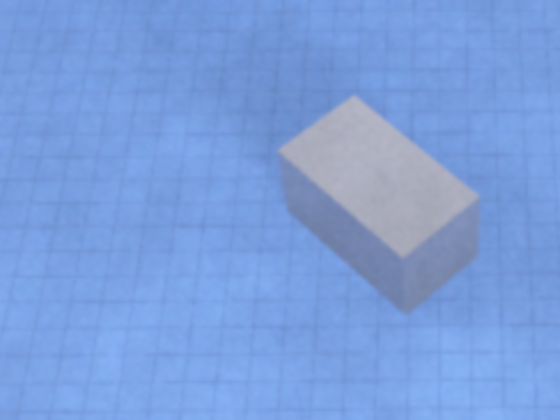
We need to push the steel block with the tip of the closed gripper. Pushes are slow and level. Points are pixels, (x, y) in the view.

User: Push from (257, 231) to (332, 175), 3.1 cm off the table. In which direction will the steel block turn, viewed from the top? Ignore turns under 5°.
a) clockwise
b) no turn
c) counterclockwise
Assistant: a
